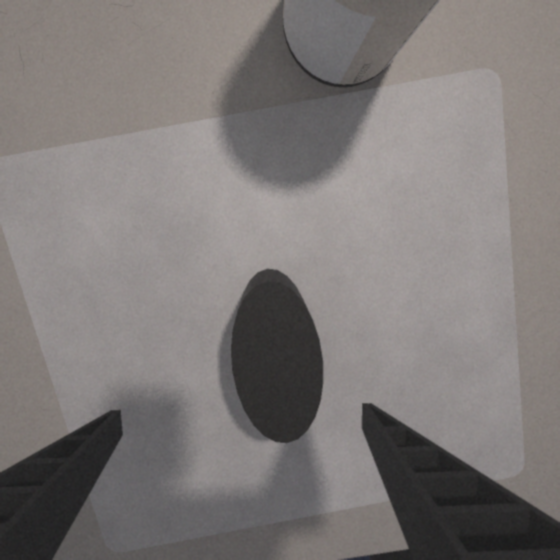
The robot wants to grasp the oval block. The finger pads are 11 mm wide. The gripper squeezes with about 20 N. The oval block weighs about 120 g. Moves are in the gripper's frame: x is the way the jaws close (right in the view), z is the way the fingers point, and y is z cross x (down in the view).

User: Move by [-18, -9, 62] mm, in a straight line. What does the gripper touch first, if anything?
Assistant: The oval block
